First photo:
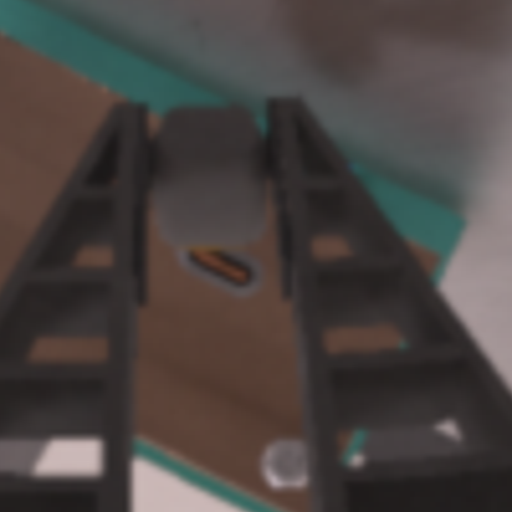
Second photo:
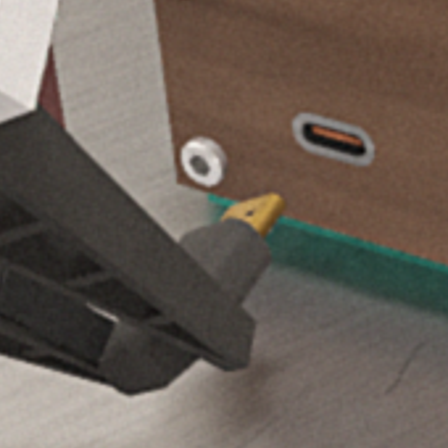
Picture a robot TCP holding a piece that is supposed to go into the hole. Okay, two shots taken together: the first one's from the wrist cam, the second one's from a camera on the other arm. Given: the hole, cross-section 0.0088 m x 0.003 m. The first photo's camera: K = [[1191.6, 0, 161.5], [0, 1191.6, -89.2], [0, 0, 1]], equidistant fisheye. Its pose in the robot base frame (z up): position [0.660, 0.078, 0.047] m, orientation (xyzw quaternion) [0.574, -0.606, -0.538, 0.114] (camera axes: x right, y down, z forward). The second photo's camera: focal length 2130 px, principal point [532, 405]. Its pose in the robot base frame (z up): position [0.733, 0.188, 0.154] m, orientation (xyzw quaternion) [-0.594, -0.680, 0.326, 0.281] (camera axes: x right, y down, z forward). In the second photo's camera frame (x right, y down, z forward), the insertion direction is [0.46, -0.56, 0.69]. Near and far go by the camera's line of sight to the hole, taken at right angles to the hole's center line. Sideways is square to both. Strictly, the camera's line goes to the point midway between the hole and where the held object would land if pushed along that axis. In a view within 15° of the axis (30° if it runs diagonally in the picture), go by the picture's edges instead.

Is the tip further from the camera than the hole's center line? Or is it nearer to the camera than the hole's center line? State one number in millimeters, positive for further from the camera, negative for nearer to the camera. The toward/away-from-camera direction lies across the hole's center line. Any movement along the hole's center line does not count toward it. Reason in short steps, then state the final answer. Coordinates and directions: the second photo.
Tip at [258, 207], hole at [333, 139]
Gap along the axis ≈ 17.3 mm
Pushed straight in, it lands at [339, 133]
Its miss has a component of 8.6 px nearer to the camera
Scale that way ≈ 6.09 px/mm
Offset = 8.6 / 6.09 = 1.4 mm
Answer: -1.4

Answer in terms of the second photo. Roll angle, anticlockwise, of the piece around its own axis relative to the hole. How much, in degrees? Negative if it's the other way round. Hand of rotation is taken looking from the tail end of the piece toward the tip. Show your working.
Across its tip, its midline runs from [251, 198] to [264, 216]
Matched to the hole, that would run from [256, 198] to [259, 216]
So it's rolled about 30° anticlockwise
Answer: 30
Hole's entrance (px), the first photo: [220, 264]
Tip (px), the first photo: [212, 239]
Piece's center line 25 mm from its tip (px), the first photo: [208, 144]
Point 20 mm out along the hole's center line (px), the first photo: [225, 230]
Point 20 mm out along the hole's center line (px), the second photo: [238, 225]
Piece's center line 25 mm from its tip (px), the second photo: [147, 355]
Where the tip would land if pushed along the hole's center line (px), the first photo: [210, 268]

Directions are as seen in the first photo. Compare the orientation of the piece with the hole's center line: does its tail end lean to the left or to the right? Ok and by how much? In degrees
Left, 2°
